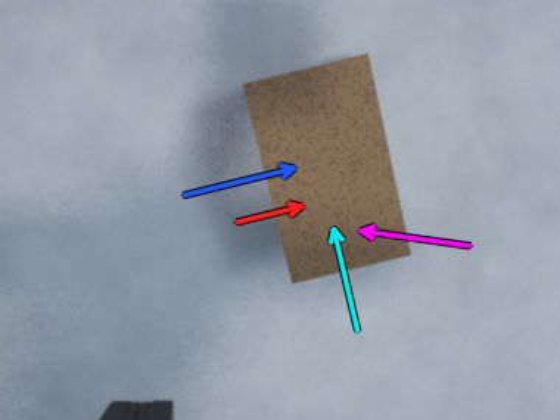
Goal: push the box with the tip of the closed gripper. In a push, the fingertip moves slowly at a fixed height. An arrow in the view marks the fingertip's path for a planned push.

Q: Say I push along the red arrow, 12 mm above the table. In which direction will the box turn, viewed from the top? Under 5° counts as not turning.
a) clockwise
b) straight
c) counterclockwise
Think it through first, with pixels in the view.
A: The push goes from (237, 222) to (301, 206).
In the view, it goes mostly right.
The center of mass is at (320, 163). Projected to the push's height, it's at (315, 159).
The push's line passes below the center of mass.
Pushing right, below the center of mass, turns it counterclockwise.
Answer: c
